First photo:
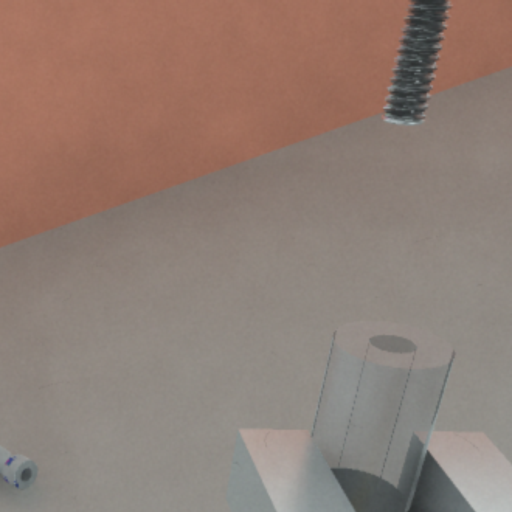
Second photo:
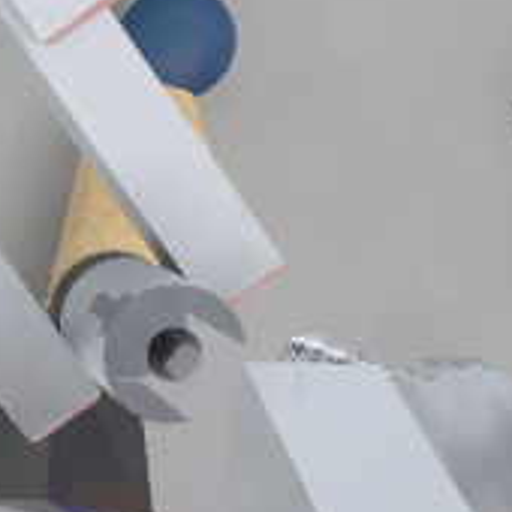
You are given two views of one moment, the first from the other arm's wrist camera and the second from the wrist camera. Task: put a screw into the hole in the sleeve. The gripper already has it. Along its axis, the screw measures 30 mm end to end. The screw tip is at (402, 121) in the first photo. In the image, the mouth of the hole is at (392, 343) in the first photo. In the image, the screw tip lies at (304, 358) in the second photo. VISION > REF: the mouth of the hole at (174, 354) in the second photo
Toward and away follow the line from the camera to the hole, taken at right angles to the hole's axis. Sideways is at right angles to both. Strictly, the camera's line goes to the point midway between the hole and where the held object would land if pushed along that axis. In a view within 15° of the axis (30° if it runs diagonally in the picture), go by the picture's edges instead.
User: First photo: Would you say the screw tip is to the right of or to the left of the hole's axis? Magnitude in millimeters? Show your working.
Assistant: Tip at (402, 121), hole at (392, 343)
Gap along the axis ≈ 23.6 mm
Pushed straight in, it lands at (349, 347)
Its miss has a component of 41.9 px to the left
Scale that way ≈ 9.96 px/mm
Offset = 41.9 / 9.96 = 4.2 mm
Answer: Left, 4.2 mm
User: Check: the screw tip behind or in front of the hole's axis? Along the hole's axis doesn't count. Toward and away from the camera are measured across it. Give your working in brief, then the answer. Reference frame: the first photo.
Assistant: The first photo: tip at (402, 121), hole at (392, 343)
The second photo: tip at (304, 358), hole at (174, 354)
Let g be the gap along the axis, d the offset away from the first photo's camera, and s the offset to the right in the first photo
s ≈ -4.2 mm
In the first photo it looks 20.6 mm out along the axis: 0.93 g + 0.38 d + 0.01 s = 20.6
In the second photo it looks -5.1 mm across the axis (down is positive): 0.7 d + 0.72 s = -5.1
Solving: g = 23.4 mm, d = -3.0 mm
Answer: In front
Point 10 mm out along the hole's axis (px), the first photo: (416, 255)
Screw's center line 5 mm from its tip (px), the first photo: (415, 65)
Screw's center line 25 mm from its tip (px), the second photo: (435, 428)
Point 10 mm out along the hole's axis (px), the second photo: (205, 375)
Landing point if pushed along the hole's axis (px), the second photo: (217, 311)
